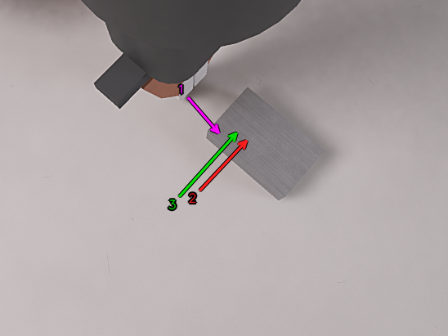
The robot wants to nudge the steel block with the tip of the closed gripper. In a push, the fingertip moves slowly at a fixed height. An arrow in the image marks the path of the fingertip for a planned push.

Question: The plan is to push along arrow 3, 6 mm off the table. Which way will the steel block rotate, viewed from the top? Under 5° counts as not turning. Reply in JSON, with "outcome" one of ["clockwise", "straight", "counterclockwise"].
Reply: {"outcome": "clockwise"}
